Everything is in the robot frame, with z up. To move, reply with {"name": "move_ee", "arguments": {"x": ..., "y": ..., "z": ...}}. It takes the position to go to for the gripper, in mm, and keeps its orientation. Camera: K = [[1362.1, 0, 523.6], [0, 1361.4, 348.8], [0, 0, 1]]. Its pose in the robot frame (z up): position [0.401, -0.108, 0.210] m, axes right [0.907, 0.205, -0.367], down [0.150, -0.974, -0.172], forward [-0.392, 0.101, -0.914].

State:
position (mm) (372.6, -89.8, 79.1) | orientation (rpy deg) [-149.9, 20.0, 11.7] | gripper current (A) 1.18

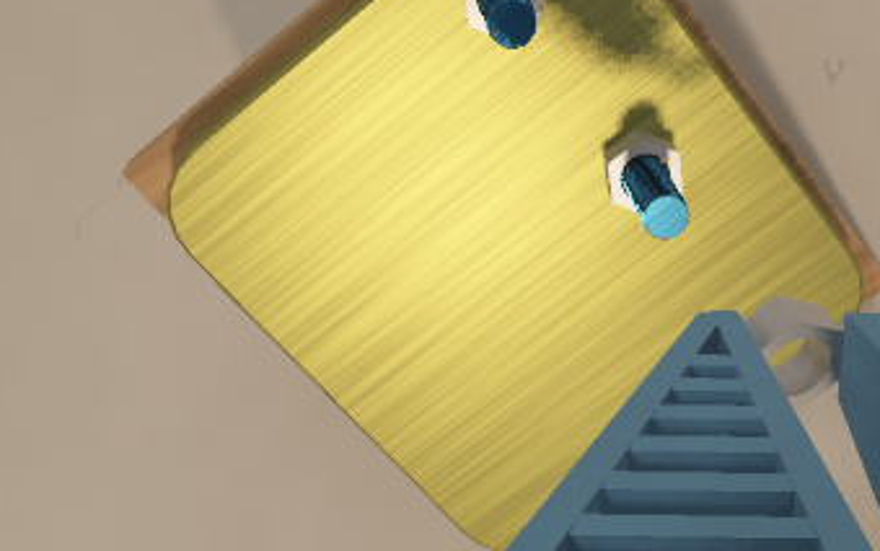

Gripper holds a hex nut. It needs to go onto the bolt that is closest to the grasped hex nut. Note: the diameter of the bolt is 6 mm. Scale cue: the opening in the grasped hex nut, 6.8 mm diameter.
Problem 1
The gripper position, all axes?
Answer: (372.6, -89.8, 79.1)
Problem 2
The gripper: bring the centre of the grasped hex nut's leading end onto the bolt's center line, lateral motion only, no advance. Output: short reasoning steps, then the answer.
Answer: Now at (372.6, -89.8, 79.1)
Move by (-4.0, -1.0, 2.0)
x: 372.6 - 4.0 = 368.6
y: -89.8 - 1.0 = -90.8
z: 79.1 + 2.0 = 81.1
Answer: {"name": "move_ee", "arguments": {"x": 368.6, "y": -90.8, "z": 81.1}}
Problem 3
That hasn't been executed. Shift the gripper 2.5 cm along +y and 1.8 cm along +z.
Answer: {"name": "move_ee", "arguments": {"x": 372.6, "y": -64.8, "z": 97.1}}
